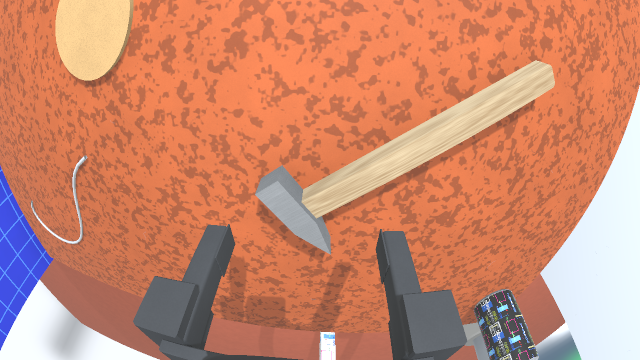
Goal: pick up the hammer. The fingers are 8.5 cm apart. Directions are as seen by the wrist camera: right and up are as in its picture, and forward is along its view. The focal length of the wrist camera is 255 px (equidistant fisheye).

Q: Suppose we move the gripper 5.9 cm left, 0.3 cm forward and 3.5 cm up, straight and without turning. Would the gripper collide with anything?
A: No.

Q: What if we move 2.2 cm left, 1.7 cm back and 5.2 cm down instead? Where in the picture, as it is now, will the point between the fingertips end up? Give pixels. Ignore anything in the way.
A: [265, 330]

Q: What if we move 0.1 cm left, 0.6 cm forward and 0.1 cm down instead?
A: [302, 237]

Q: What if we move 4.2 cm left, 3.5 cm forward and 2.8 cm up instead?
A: [248, 187]

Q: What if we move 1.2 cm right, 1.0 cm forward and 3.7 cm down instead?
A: [324, 290]
